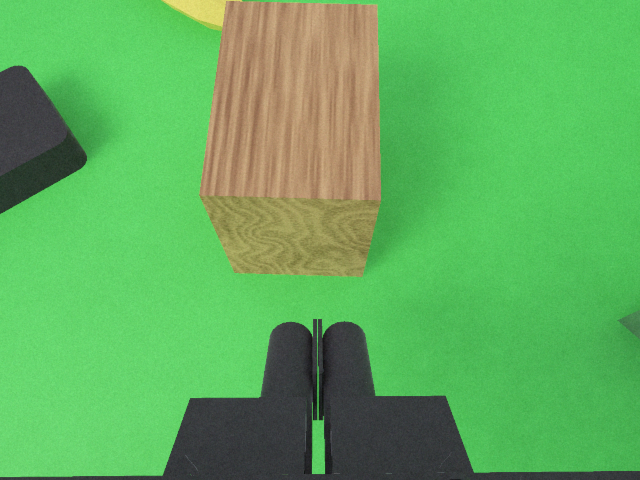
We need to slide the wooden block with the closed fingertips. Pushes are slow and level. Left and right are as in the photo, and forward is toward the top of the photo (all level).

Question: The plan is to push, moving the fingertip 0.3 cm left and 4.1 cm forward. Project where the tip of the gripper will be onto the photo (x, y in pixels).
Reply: (308, 189)

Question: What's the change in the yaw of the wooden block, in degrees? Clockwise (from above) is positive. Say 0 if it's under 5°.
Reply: 0
